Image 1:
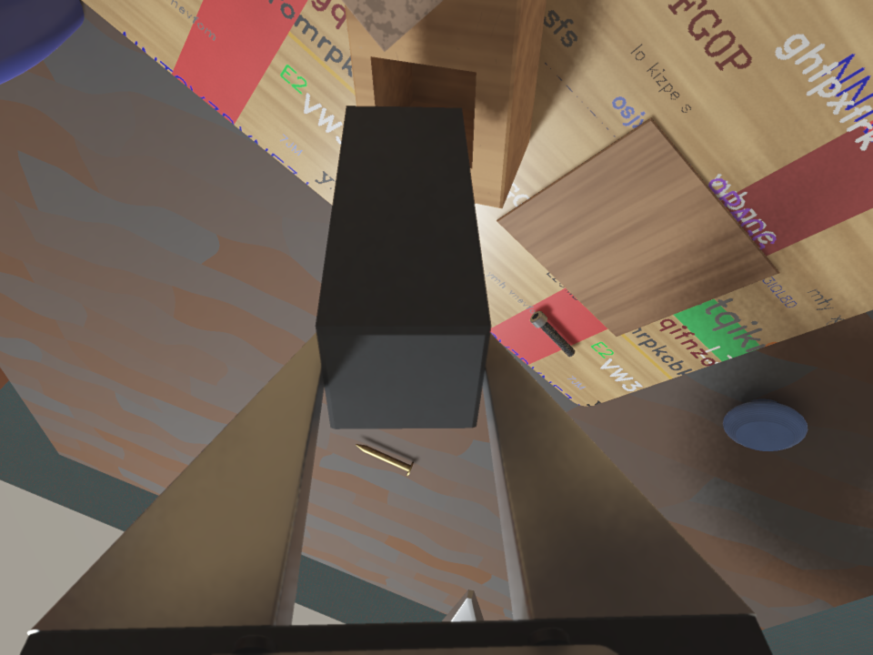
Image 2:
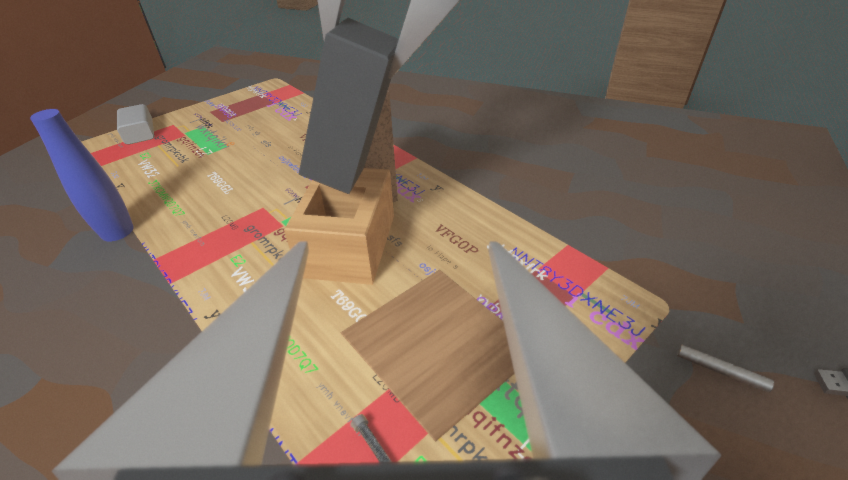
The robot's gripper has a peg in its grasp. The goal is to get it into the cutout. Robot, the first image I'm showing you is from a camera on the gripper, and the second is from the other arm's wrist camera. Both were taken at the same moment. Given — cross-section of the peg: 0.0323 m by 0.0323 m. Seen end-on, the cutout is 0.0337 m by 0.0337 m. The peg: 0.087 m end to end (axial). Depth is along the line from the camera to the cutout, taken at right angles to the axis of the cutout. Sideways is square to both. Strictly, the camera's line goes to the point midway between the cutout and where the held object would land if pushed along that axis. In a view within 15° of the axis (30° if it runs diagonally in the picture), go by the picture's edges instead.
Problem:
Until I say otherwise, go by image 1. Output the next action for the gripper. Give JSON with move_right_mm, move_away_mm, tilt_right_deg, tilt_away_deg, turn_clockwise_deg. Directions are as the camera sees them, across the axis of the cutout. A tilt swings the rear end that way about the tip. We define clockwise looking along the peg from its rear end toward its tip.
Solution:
{"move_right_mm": -1.6, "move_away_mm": 0.3, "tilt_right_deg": -16, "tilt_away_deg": 13, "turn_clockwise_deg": -2}
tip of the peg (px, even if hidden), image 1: [404, 156]
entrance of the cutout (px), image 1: [423, 115]
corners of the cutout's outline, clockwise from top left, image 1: [370, 56], [476, 72], [472, 168], [379, 151]
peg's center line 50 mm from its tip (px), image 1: [404, 265]
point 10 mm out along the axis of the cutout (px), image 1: [413, 131]
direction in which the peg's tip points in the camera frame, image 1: [-0.04, -0.72, 0.69]
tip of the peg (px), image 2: [332, 172]
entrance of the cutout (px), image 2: [335, 200]
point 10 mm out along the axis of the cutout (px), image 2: [333, 188]
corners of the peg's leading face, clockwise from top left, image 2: [318, 152], [361, 169], [347, 194], [300, 175]
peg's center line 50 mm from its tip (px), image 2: [350, 101]
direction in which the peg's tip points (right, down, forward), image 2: [-0.33, 0.70, 0.63]
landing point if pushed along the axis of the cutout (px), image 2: [337, 201]
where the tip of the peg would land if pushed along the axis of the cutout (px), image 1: [428, 117]
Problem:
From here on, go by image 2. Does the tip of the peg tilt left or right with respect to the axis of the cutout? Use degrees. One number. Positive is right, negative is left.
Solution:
-20
